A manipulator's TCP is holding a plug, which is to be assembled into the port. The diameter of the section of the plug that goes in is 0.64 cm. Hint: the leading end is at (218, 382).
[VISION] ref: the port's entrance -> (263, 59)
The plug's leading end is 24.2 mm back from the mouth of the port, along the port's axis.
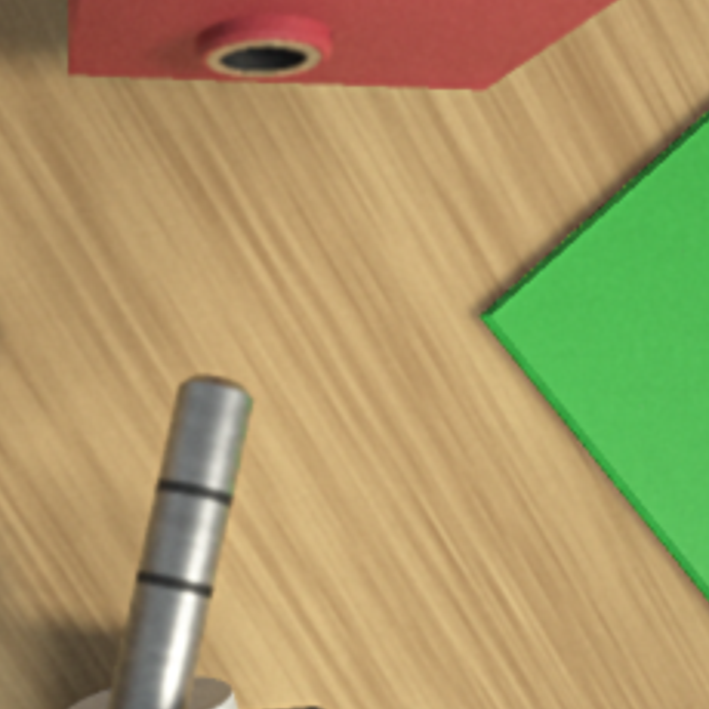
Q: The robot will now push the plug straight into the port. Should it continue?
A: No. Tilt the plug's rear end 11° to the right and 12° further from the camera, pivoting on its leading end. Shift the plug 3.0 mm to the right and 4.3 mm nearer to the camera. Then push it straight in.
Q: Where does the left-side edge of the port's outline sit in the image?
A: (219, 60)
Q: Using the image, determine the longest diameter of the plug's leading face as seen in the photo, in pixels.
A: 54
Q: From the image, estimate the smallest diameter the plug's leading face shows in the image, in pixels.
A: 12
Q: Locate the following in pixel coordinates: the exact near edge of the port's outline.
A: (264, 44)
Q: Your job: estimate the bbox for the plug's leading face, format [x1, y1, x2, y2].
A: [192, 374, 244, 390]
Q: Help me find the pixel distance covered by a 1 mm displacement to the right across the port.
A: 13.3
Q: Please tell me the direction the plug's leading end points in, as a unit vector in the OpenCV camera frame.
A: [0.22, -0.97, 0.08]
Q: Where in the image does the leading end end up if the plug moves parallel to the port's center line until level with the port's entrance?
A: (223, 77)
